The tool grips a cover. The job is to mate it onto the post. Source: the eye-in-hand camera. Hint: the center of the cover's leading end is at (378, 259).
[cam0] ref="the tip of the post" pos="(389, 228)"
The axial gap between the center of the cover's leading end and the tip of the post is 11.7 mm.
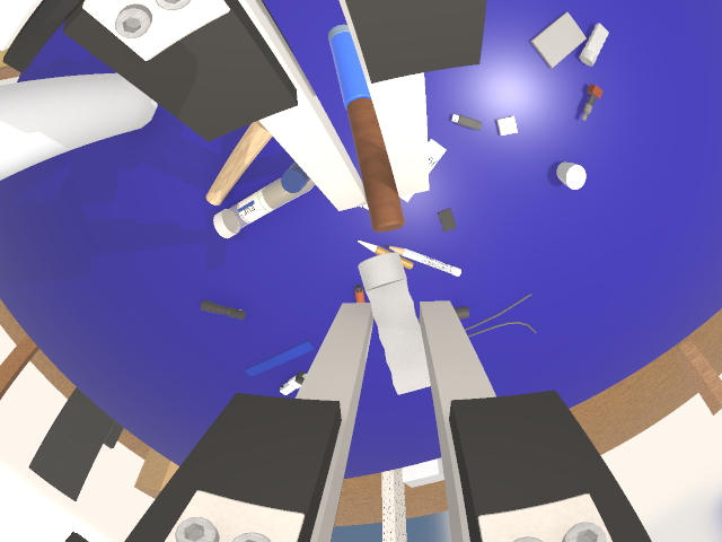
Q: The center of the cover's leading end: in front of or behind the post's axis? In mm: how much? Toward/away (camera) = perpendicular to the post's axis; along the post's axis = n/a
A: Hard to tell from this view: probably between 3.0 mm in front and 8.0 mm behind. A closer look or another angle would help.

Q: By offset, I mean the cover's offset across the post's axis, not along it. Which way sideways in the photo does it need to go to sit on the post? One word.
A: right

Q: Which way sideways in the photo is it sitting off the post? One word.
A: left

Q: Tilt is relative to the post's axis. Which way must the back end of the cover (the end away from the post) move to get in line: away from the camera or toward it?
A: Away from the camera

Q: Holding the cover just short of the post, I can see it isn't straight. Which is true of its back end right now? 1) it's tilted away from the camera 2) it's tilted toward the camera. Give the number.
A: 2

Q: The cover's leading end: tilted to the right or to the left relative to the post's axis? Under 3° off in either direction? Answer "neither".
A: Left
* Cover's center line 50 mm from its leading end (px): (412, 371)
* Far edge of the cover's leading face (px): (379, 263)
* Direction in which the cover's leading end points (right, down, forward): [-0.28, -0.95, 0.16]
